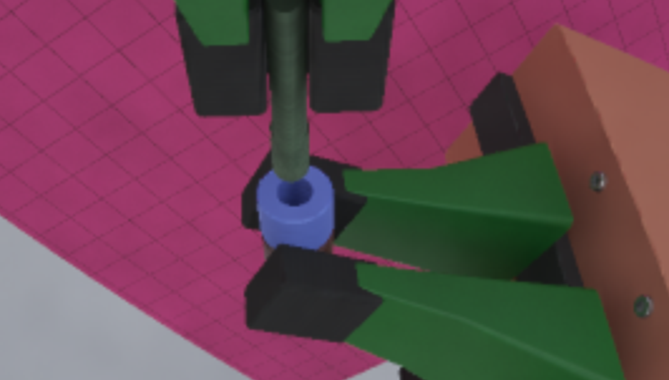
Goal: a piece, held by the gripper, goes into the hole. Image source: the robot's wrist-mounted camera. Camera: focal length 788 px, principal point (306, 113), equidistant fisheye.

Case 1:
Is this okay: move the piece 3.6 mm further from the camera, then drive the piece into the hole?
No. Tilt the piece's tail end 9 degrees further from the camera, pivoting on its tip. Then make that move, and slide it straight in.
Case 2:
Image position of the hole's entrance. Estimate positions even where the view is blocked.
(294, 191)
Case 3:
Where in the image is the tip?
(291, 166)
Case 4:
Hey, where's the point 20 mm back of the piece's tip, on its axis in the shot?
(288, 96)
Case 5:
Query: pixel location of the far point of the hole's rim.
(293, 177)
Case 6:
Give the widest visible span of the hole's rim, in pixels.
37
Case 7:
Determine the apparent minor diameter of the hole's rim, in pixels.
29
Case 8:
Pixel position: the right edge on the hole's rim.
(313, 190)
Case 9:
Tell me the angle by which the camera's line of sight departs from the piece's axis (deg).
30
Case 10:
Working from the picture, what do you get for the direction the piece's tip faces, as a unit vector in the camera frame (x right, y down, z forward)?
[0.00, 0.56, 0.83]
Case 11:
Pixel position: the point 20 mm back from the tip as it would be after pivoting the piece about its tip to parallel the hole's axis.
(285, 79)
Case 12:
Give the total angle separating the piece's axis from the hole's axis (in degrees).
9
